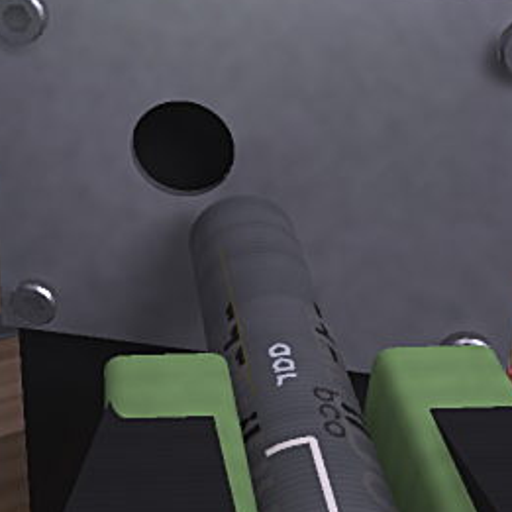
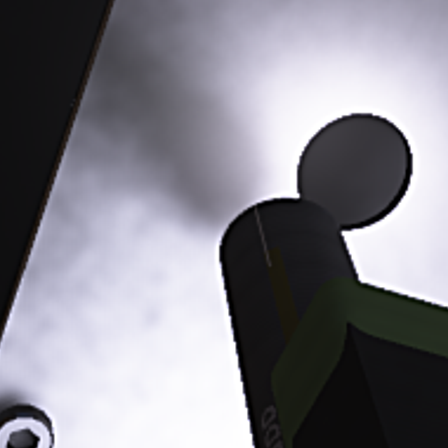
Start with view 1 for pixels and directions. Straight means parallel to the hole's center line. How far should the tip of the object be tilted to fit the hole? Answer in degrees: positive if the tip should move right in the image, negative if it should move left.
+14.8°
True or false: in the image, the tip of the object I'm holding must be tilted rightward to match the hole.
True
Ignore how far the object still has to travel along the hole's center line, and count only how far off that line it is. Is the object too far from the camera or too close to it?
Too far from the camera, by 5.8 mm.
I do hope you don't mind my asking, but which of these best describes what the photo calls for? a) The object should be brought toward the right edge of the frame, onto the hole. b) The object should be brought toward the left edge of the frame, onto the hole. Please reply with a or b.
b
